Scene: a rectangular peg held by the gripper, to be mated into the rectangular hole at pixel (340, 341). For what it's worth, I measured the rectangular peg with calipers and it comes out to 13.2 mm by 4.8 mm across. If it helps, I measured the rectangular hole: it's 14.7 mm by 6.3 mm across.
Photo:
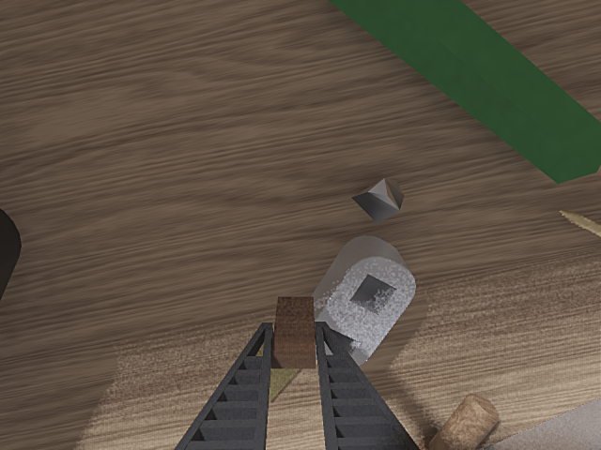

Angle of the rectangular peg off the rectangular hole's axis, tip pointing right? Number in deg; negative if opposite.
1

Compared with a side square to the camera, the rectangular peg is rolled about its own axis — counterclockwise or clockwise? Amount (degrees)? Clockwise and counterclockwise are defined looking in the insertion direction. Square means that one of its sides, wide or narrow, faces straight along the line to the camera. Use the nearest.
counterclockwise, 3°

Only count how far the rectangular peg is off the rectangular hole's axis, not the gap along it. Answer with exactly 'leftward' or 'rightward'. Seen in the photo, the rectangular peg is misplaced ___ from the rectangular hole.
leftward

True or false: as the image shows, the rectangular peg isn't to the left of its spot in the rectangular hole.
False

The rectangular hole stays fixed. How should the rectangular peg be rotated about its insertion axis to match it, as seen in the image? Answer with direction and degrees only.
clockwise 30 degrees

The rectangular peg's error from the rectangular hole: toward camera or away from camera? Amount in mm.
Toward camera, 24.3 mm.

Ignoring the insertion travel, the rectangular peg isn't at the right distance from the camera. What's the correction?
Move it farther from the camera.

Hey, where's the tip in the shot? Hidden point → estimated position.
(295, 302)

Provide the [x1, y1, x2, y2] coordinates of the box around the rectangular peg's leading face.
[277, 296, 313, 307]

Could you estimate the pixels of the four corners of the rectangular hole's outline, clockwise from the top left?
(328, 328), (359, 342), (351, 354), (321, 339)

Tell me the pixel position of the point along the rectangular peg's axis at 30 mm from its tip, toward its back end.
(293, 351)

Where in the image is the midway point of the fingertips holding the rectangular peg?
(293, 327)

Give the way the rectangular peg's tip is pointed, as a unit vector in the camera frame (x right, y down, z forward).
[0.01, -0.32, 0.95]

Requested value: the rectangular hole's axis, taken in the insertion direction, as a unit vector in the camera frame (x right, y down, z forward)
[-0.02, -0.34, 0.94]

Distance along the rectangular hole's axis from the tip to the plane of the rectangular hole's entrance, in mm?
7.0 mm

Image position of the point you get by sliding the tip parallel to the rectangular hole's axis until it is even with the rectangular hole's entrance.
(295, 293)

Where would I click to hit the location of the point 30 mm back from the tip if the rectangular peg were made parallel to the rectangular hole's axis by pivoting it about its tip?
(296, 352)
